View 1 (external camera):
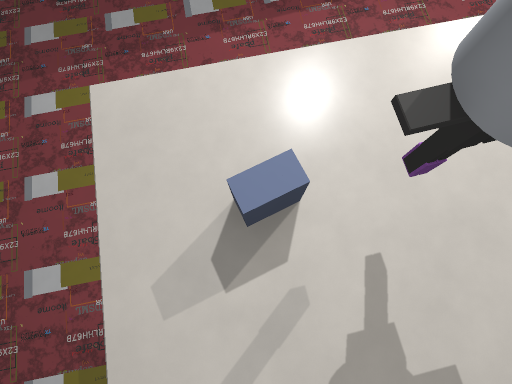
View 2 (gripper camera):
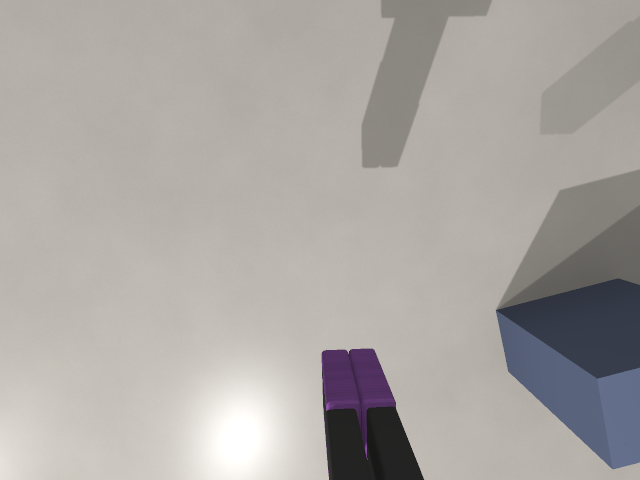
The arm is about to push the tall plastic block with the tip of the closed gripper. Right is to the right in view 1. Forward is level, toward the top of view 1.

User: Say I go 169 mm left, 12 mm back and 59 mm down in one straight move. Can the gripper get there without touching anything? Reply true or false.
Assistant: false
